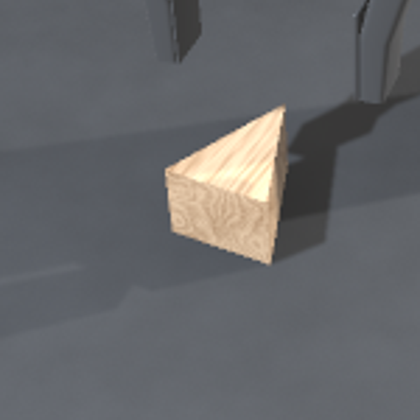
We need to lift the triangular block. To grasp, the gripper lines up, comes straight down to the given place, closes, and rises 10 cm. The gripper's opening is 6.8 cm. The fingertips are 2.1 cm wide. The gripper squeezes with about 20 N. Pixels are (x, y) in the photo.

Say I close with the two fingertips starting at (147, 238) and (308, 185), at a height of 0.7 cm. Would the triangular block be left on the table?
No
